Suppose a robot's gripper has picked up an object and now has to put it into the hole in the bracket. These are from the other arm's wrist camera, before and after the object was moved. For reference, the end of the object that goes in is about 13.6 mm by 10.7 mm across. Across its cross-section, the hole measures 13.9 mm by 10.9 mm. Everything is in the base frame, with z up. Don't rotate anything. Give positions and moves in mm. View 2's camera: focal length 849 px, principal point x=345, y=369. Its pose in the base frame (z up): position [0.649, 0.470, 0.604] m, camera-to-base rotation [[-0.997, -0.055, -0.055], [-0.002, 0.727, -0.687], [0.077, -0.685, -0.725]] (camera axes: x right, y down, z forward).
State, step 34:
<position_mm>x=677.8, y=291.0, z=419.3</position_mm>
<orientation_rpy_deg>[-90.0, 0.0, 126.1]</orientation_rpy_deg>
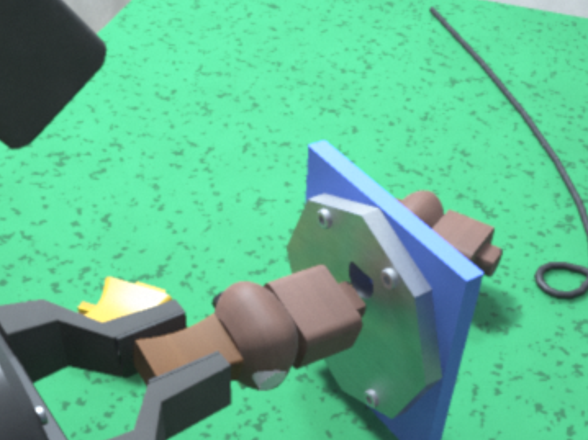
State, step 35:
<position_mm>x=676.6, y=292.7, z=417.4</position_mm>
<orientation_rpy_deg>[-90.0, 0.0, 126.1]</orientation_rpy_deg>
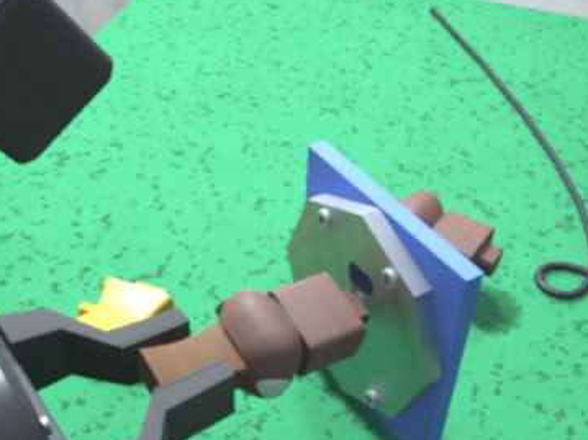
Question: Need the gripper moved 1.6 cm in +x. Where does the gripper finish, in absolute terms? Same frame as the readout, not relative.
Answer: x=692.6, y=292.7, z=417.4
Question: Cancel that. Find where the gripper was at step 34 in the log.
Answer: x=677.8, y=291.0, z=419.3
